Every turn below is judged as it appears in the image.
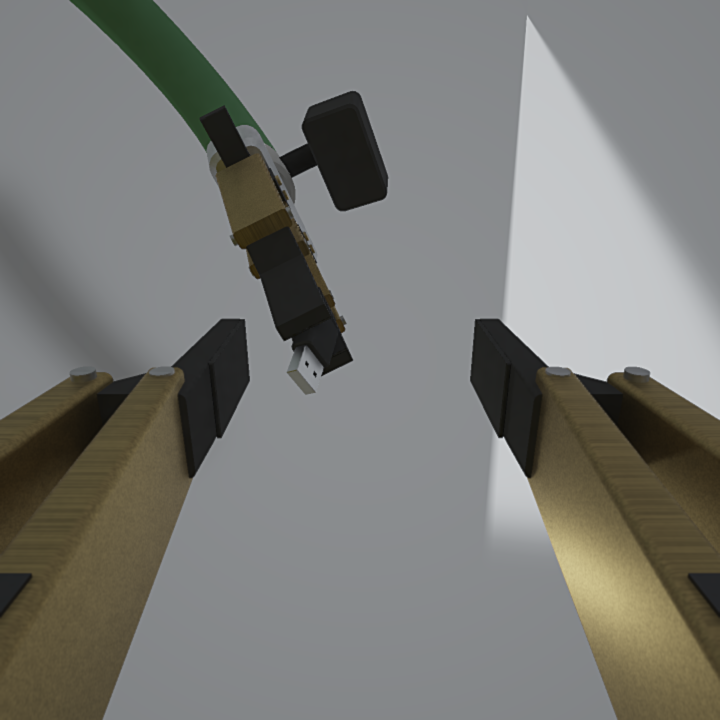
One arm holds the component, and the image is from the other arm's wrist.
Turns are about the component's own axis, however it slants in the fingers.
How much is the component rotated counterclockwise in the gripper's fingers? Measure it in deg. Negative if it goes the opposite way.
8
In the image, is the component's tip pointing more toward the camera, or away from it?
Toward
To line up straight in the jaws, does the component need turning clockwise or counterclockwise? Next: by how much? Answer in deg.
8° clockwise
